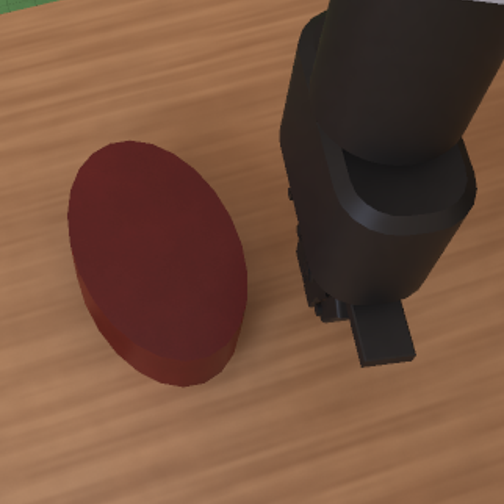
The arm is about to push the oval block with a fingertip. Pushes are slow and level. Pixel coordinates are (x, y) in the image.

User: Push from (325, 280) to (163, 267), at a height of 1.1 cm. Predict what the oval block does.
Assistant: It slides along with almost no turn.
